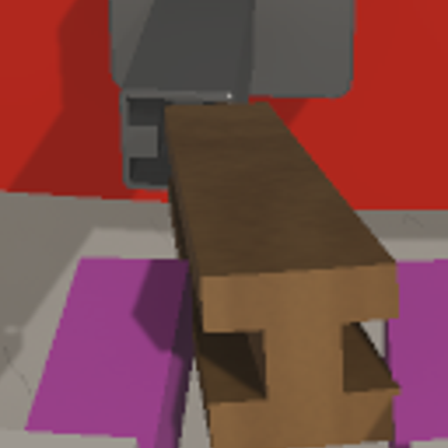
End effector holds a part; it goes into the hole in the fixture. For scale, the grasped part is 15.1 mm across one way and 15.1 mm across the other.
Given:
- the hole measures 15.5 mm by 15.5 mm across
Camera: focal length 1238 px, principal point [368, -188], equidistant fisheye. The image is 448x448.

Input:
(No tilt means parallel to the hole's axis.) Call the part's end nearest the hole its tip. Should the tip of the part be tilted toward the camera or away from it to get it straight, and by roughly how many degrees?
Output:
Toward the camera, 20°

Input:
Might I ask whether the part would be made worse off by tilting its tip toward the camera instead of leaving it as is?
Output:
No

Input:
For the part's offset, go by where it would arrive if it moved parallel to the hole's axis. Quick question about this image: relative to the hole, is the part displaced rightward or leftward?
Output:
It's displaced rightward.

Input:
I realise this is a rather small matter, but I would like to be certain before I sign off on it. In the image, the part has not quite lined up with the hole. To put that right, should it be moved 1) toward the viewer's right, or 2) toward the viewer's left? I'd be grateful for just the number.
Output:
2

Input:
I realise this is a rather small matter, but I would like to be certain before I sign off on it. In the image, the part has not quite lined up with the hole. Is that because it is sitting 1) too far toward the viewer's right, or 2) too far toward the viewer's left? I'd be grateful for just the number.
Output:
1

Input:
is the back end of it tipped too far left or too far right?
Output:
right

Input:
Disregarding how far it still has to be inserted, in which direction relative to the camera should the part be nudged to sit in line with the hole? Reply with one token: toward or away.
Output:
away

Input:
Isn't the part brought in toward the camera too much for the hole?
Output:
Yes

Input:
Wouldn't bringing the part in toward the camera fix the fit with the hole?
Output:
No
